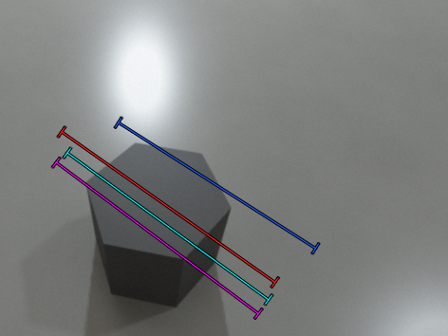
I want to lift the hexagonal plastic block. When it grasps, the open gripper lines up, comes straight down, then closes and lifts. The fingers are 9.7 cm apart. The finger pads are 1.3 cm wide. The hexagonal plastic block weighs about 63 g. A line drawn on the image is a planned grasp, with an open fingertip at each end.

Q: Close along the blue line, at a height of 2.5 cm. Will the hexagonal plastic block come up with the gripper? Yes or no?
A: No
